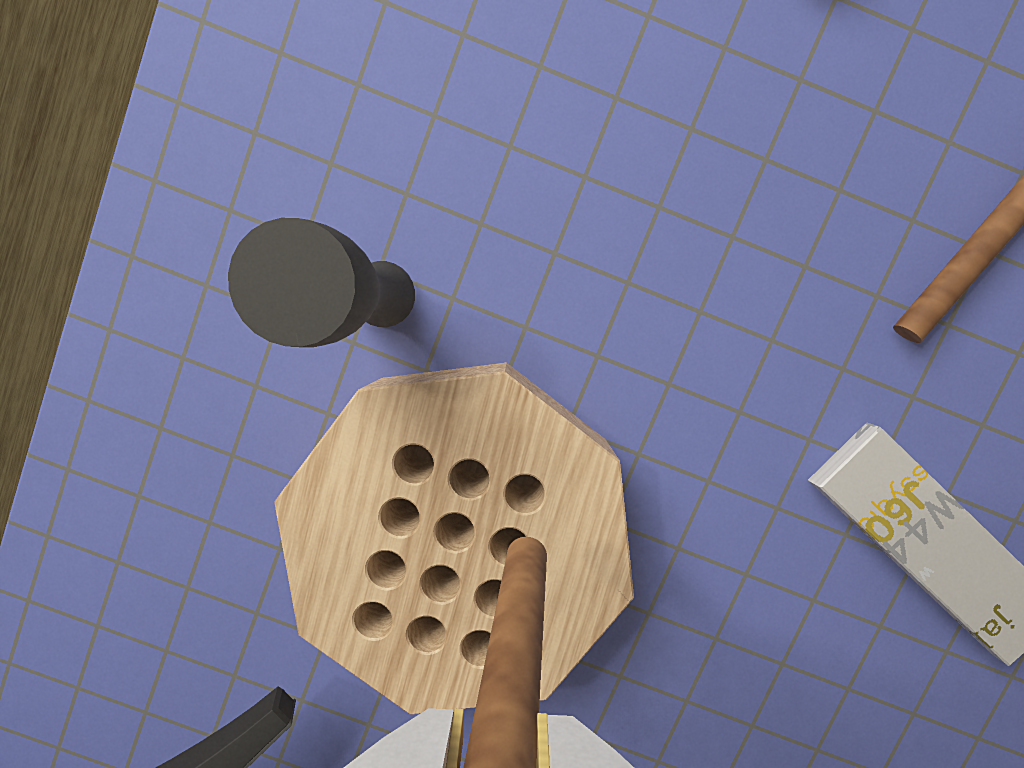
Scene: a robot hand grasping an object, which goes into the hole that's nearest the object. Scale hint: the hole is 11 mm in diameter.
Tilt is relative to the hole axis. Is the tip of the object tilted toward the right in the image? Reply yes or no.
yes

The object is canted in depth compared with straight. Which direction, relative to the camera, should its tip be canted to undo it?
Away from the camera

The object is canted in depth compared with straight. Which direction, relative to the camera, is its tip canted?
Toward the camera

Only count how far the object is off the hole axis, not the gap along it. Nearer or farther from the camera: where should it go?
nearer

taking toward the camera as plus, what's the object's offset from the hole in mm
-2.6 mm

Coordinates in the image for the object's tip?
(526, 555)

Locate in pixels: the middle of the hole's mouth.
(524, 494)

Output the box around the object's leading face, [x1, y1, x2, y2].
[507, 536, 546, 574]

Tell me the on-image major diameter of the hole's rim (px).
40 px

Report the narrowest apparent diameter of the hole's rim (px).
38 px

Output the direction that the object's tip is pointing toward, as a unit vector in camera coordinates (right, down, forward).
[0.08, -0.16, 0.98]

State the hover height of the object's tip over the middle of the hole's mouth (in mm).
33.9 mm

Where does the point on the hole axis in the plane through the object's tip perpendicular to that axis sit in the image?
(526, 544)

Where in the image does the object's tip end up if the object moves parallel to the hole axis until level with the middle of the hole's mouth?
(525, 503)
